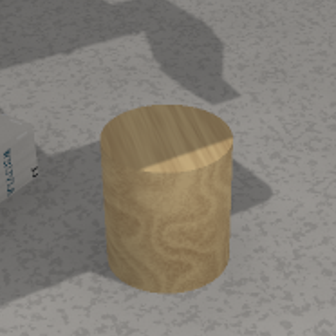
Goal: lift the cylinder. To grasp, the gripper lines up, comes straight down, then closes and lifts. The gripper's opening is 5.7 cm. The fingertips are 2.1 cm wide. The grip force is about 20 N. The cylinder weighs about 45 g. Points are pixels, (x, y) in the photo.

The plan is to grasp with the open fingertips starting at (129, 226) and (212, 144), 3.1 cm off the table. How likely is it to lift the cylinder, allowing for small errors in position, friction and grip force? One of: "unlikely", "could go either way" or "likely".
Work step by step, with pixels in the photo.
Way in: clear.
The fingers overlap it by 1.8 cm from their tips.
Width at the pads: 4.3 cm
Once gripped, the pads press on it head-on.
Weight: about 45 g
Center of mass: (167, 198), 0.2 cm horizontally from the middle of where it's gripped
The pads can hold that.
Answer: likely
